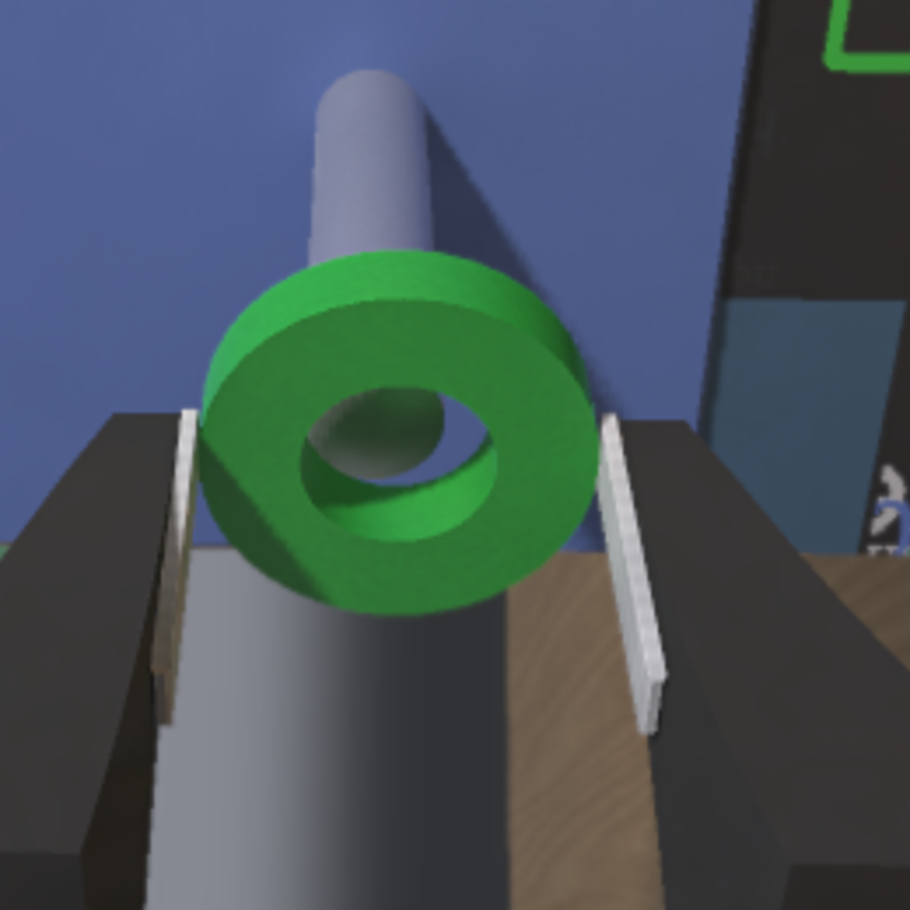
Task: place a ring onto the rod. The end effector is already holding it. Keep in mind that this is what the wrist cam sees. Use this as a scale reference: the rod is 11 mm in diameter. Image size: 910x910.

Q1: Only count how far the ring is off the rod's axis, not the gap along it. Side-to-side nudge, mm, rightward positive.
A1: -1.7 mm

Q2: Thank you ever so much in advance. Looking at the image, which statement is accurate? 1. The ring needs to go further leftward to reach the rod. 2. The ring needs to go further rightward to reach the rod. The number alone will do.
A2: 1

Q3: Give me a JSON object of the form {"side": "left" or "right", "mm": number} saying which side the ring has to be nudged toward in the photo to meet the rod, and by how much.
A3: {"side": "left", "mm": 1.7}

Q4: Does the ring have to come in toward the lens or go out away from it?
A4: out

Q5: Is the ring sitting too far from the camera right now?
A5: No

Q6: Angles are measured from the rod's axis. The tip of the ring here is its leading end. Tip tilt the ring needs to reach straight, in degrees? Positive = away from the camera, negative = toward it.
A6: +3°
